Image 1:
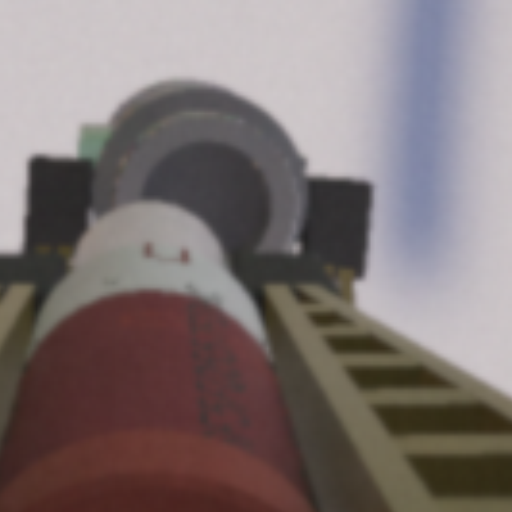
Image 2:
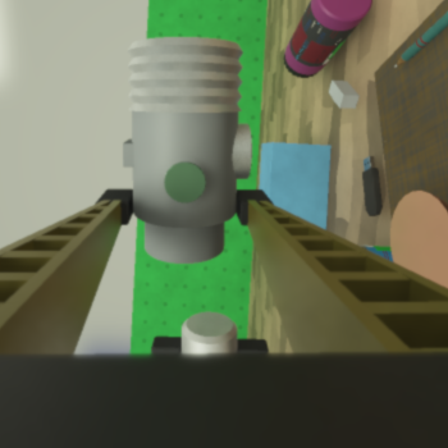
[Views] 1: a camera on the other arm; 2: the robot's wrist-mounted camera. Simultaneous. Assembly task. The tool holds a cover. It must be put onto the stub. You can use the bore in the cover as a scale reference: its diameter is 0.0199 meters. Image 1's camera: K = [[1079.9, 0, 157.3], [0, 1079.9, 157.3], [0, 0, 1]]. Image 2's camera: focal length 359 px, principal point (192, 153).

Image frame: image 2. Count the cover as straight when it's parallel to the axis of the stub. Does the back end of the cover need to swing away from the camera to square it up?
Yes
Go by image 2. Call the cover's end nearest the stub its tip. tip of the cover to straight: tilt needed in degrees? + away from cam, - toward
-5°
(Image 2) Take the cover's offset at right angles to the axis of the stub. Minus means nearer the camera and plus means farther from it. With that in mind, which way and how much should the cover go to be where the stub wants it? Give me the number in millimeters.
-3 mm
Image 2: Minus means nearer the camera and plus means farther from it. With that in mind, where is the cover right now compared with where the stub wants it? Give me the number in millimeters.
+3 mm
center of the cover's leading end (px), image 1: (206, 207)
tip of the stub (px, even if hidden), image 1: (148, 274)
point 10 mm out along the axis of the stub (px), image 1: (148, 253)
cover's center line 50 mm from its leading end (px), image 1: (187, 173)
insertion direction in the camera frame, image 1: [0.01, 0.18, -0.98]
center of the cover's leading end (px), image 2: (184, 246)
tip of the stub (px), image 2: (209, 323)
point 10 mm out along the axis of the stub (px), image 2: (209, 295)
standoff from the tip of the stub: 26 mm
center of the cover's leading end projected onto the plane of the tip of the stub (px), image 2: (185, 318)
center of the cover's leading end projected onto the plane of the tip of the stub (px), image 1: (217, 253)
